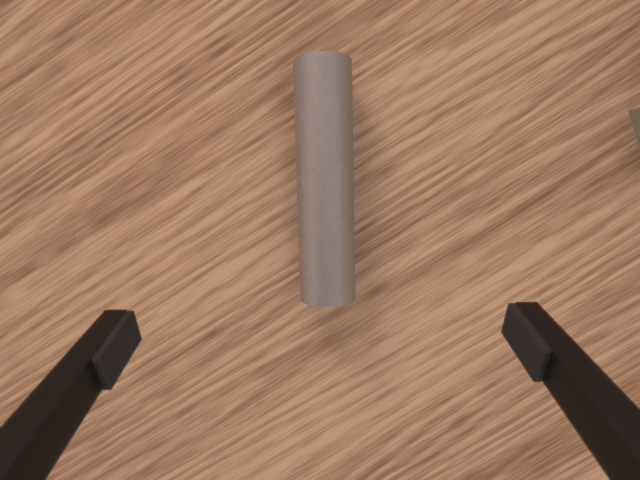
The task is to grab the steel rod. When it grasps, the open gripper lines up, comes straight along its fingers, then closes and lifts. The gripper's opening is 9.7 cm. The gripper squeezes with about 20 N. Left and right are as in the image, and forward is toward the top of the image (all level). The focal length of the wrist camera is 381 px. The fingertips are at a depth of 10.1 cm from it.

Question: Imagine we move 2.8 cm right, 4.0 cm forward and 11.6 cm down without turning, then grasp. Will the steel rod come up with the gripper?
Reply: Yes.

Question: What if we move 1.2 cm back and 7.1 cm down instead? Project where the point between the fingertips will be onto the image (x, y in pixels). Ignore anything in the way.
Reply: (320, 295)

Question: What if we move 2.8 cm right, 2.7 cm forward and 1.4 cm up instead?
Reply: (448, 222)

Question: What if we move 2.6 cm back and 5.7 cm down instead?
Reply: (320, 337)

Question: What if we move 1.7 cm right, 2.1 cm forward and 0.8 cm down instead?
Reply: (381, 240)

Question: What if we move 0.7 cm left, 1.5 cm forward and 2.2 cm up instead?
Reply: (288, 283)

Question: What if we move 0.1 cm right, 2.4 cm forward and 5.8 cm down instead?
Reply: (321, 217)

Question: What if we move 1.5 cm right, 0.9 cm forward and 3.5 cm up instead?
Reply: (408, 337)

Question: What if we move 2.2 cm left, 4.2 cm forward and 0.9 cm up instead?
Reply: (227, 158)
